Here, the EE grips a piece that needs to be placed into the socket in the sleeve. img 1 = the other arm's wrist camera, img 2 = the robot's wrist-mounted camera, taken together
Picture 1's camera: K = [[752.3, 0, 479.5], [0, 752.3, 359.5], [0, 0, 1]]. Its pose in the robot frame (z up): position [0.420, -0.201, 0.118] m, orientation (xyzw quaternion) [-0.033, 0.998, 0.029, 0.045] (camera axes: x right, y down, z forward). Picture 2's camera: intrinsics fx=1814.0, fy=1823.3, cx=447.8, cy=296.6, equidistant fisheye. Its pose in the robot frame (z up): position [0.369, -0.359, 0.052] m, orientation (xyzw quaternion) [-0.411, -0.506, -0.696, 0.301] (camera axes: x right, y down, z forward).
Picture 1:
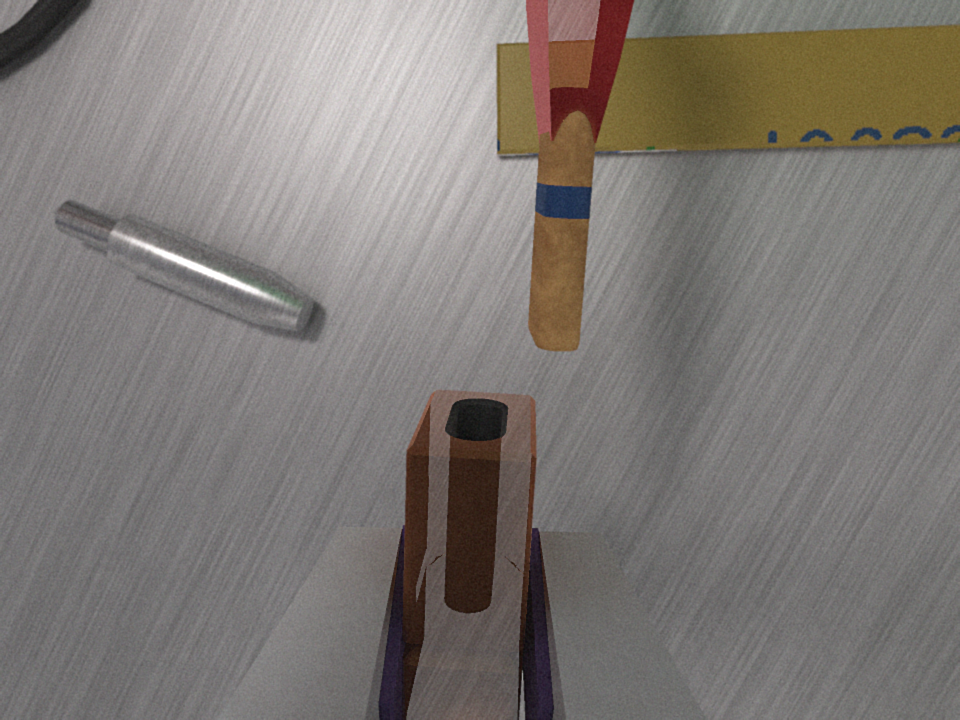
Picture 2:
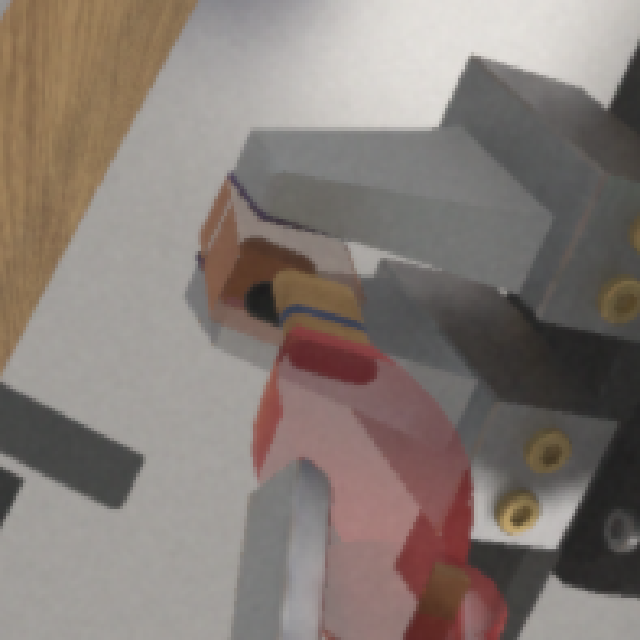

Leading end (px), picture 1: x=552, y=338
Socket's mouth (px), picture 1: x=478, y=417
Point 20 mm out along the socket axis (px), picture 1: x=491, y=118
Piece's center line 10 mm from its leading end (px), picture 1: x=562, y=187
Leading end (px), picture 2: x=313, y=290
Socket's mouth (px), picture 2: x=288, y=309
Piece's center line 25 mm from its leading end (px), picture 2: x=347, y=412
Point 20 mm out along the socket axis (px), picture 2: x=309, y=402
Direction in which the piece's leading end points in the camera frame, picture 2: [-0.17, -0.39, 0.90]
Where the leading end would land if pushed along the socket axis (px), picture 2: x=306, y=266
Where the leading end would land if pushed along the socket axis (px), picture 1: x=546, y=421

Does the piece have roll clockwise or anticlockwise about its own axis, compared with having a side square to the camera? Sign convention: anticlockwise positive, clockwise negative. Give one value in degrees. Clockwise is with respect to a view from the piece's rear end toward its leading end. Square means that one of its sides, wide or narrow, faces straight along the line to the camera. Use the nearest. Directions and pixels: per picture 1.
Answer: 8.0

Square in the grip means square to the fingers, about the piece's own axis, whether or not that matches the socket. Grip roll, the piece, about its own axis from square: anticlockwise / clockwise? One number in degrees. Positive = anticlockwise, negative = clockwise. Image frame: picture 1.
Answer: 24.2

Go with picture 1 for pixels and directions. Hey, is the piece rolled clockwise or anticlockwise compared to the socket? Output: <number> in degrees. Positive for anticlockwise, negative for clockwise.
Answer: 5.6

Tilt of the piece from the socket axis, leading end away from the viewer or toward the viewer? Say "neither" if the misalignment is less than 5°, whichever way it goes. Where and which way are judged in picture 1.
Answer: neither
